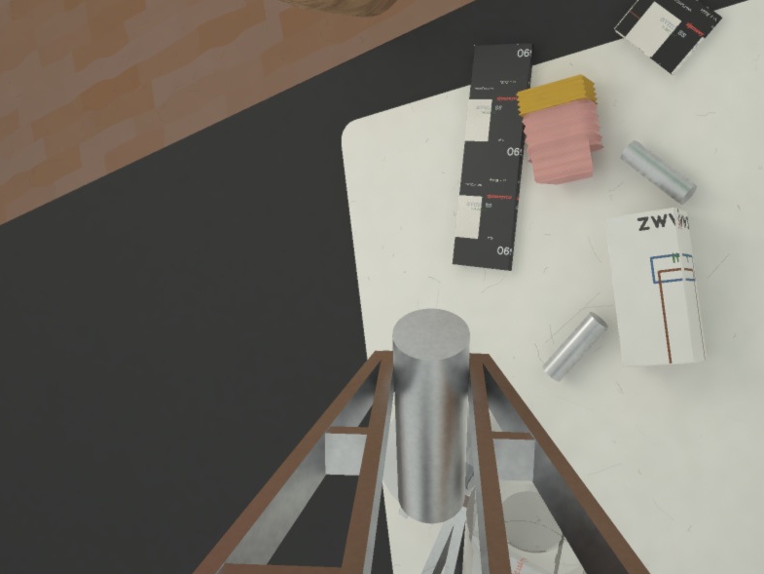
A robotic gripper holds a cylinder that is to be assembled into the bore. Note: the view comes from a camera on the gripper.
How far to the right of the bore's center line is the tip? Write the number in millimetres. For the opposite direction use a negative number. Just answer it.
-18.2
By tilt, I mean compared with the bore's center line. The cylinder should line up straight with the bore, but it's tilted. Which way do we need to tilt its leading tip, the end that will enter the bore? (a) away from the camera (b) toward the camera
a
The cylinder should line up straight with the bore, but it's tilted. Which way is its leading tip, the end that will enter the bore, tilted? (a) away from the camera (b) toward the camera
b
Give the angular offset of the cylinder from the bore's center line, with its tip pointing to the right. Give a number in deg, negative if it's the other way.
1
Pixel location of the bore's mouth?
[531, 517]
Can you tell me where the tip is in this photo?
[431, 495]
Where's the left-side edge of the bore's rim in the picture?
[497, 513]
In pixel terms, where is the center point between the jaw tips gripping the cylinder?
[431, 367]
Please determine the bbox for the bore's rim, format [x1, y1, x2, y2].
[497, 488, 566, 548]
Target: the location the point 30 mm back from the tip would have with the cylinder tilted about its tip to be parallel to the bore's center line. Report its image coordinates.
[433, 377]
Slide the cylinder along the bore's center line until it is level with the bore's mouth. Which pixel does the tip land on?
[431, 510]
